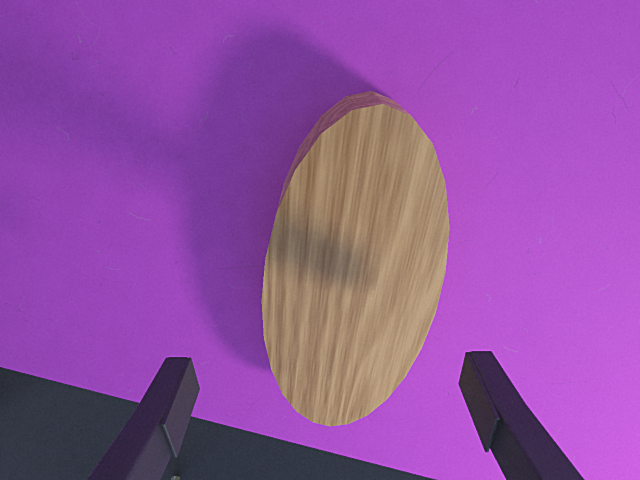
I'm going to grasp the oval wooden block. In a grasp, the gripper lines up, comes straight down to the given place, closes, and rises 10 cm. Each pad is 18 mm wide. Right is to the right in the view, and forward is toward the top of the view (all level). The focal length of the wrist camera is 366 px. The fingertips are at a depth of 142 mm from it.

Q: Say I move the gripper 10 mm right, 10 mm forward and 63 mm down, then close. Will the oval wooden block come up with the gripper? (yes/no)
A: yes

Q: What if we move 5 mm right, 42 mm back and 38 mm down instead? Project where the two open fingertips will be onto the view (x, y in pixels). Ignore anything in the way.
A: (239, 369) and (431, 366)
